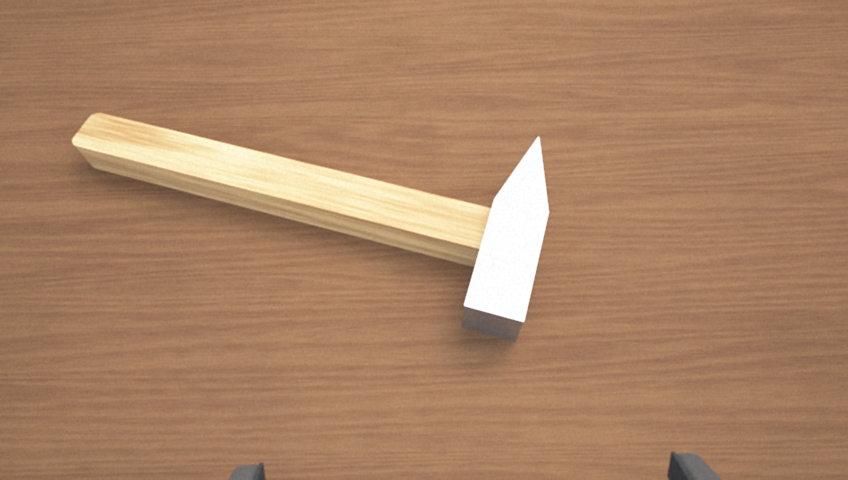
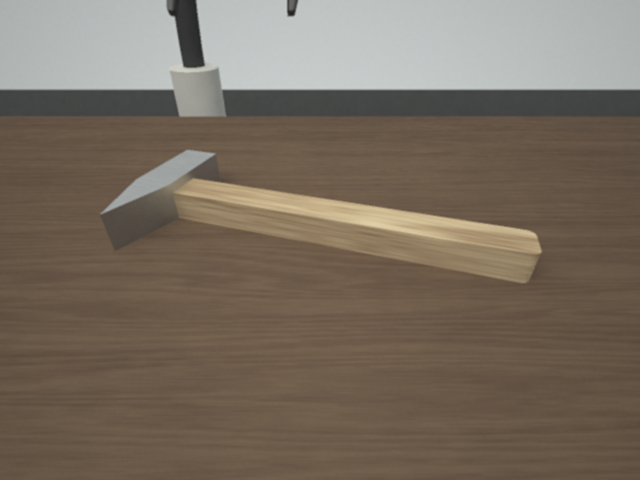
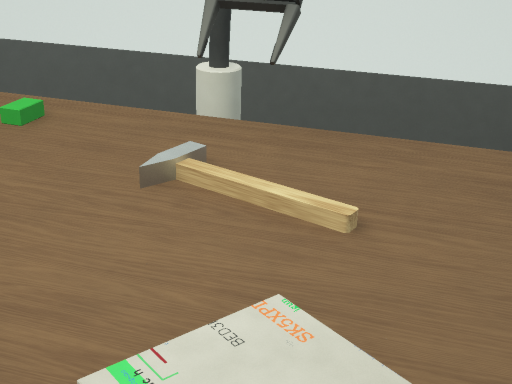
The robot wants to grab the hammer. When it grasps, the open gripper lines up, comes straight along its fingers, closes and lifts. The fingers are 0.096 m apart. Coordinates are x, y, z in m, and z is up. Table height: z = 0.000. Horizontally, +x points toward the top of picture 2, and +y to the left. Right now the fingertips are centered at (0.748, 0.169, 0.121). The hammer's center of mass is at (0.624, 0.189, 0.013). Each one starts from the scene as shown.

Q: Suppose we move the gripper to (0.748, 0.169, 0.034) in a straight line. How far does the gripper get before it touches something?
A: All the way

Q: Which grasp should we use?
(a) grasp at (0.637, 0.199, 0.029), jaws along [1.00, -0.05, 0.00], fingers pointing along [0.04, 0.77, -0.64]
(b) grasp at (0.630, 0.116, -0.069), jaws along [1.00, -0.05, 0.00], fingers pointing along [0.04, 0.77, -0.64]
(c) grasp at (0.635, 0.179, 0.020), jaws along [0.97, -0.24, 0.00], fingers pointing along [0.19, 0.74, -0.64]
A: (c)

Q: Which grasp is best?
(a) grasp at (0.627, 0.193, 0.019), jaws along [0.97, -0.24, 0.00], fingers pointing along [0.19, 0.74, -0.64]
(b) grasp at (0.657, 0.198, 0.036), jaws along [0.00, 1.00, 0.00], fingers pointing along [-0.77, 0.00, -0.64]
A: (a)
